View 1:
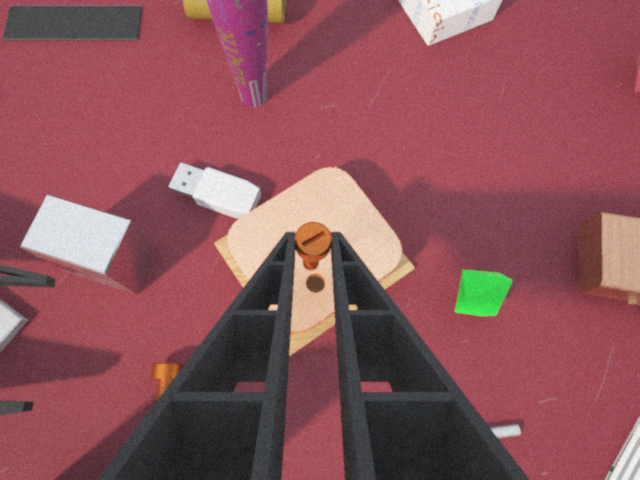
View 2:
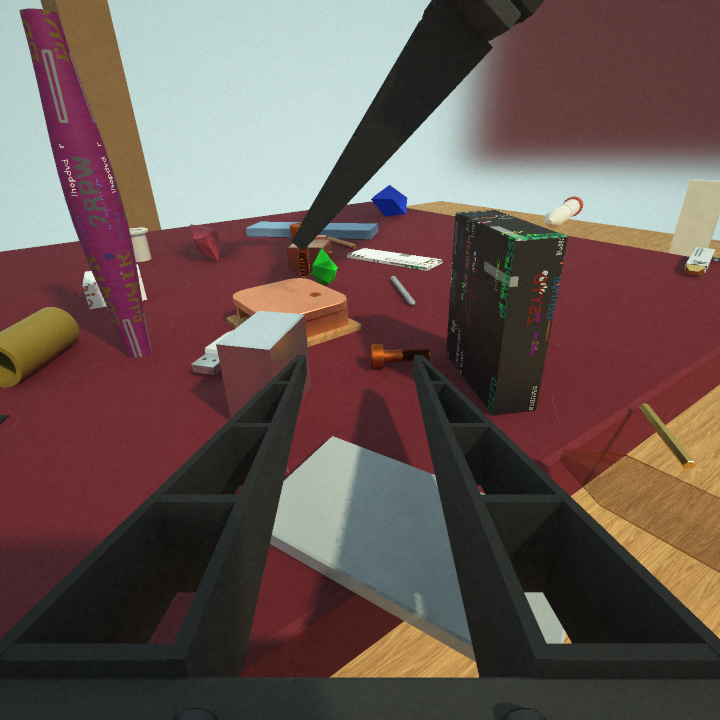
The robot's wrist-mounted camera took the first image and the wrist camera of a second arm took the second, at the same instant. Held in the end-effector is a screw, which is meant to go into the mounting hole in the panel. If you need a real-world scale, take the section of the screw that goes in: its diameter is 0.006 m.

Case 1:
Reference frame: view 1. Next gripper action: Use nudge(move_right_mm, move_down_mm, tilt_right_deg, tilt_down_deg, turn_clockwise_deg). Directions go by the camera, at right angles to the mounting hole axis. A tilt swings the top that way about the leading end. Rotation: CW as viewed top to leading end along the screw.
nudge(2.0, 4.5, -1, 0, 0)
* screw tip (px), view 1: [310, 262]
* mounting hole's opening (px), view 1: [315, 283]
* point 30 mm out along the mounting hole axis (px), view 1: [317, 261]
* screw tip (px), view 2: [305, 275]
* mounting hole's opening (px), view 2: [315, 294]
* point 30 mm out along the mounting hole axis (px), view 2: [310, 240]
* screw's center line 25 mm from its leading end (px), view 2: [300, 228]
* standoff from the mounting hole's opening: 11.8 mm
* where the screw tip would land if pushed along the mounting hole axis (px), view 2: [307, 296]
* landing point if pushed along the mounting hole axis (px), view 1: [310, 271]
